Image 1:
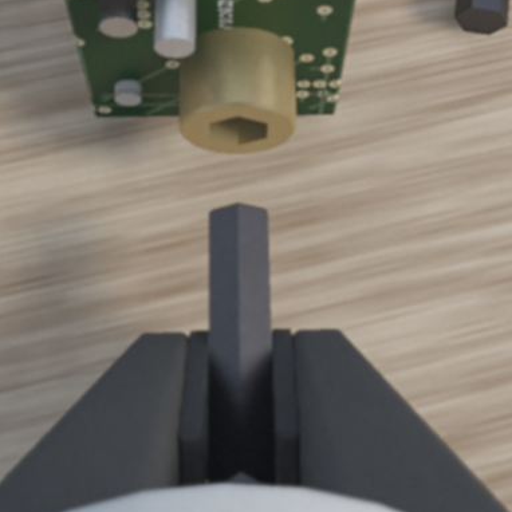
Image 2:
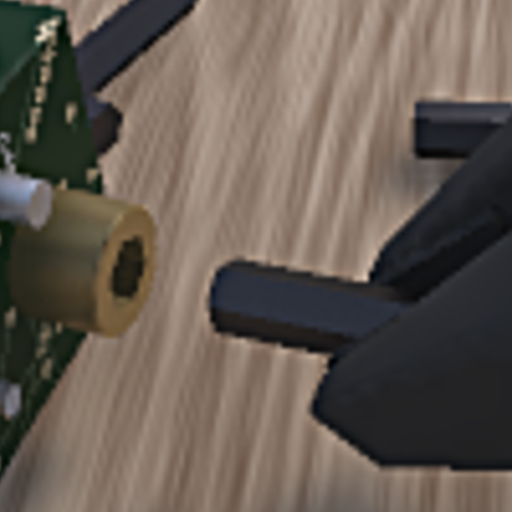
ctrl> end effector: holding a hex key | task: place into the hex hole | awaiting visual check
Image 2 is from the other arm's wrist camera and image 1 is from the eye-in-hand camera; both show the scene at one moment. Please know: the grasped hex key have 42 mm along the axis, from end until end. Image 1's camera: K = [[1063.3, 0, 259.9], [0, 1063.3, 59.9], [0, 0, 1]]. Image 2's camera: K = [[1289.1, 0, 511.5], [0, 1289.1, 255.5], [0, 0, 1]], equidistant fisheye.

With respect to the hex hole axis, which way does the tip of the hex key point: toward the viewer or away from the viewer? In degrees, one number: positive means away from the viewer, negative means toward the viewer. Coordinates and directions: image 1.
2.9
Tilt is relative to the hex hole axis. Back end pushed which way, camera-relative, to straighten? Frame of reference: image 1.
Away from the camera.
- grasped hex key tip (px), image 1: (238, 214)
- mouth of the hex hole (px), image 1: (237, 131)
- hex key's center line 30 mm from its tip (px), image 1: (241, 454)
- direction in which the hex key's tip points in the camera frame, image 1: [-0.02, -0.85, 0.53]
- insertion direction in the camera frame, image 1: [-0.02, -0.87, 0.49]
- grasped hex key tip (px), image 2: (220, 294)
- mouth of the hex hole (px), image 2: (128, 272)
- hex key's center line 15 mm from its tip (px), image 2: (344, 318)
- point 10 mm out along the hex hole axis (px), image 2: (204, 290)
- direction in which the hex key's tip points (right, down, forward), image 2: [-0.97, -0.17, 0.18]
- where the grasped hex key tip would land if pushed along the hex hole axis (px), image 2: (128, 271)
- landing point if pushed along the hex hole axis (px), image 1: (237, 131)
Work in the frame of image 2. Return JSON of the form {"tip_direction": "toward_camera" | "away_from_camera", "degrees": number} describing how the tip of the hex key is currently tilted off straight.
{"tip_direction": "away_from_camera", "degrees": 2.2}
